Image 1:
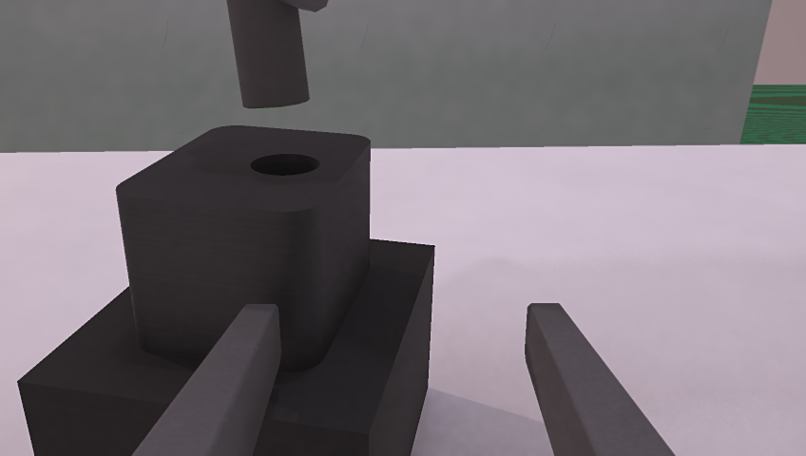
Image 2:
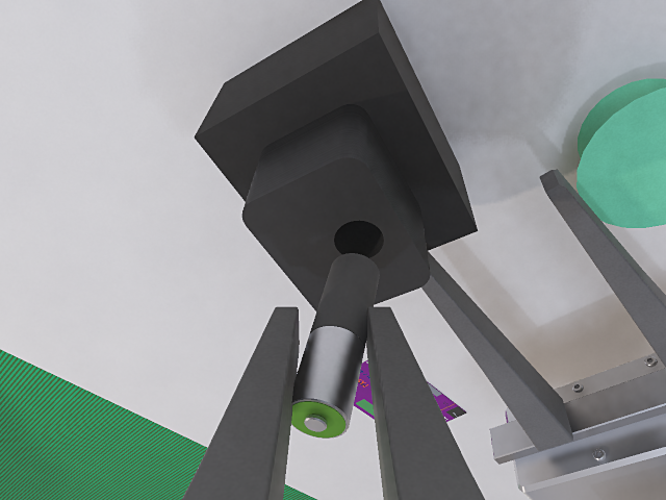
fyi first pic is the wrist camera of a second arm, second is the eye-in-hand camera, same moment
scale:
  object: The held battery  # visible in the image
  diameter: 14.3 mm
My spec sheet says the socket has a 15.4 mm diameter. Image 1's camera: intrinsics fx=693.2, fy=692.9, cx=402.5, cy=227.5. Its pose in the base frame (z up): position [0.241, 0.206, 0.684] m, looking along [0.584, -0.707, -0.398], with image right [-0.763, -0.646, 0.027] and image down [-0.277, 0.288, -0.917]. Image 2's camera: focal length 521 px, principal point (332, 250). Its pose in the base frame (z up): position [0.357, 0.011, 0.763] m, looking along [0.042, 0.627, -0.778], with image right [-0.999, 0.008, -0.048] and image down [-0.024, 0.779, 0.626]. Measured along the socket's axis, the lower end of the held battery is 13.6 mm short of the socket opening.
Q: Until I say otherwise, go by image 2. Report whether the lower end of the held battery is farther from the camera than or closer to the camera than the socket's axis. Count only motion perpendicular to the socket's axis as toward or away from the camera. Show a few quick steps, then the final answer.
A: Image 2: tip at (355, 271), socket at (358, 240)
Image 1: tip at (276, 104), socket at (285, 164)
Let g be the gap along the axis, d the offset away from image 2's camera, and s the offset to the right in image 2
s ≈ -0.9 mm
In image 2 it looks 9.0 mm out along the axis: 0.61 g + 0.79 d = 9.0
In image 1 it looks 12.9 mm out along the axis: 0.95 g - 0.2 d - 0.24 s = 12.9
Solving: g = 13.5 mm, d = 0.9 mm
=> farther
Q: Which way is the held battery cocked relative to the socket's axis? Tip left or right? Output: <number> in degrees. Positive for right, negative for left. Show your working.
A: Tip at (355, 271)
50 mm back along its center line: (316, 420)
If it were straight, that would be at (351, 425)
The difference has a component of 35.6 px left
At about 4.63 px/mm, that's 35.6 / 4.63 = 7.7 mm
Its rear end leans asin(7.7 / 50) = 9° that way, so its tip points right
=> 9
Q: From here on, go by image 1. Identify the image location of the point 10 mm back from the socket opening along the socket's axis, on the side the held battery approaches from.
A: (283, 120)
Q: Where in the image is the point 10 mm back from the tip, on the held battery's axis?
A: (270, 56)
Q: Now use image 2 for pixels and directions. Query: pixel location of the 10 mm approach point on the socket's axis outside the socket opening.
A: (358, 261)
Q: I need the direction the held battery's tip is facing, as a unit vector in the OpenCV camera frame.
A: [0.20, -0.61, 0.77]
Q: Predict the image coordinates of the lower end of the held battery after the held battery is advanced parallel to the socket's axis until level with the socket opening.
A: (355, 243)
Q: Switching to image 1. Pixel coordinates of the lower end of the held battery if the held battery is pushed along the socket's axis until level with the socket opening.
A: (279, 164)
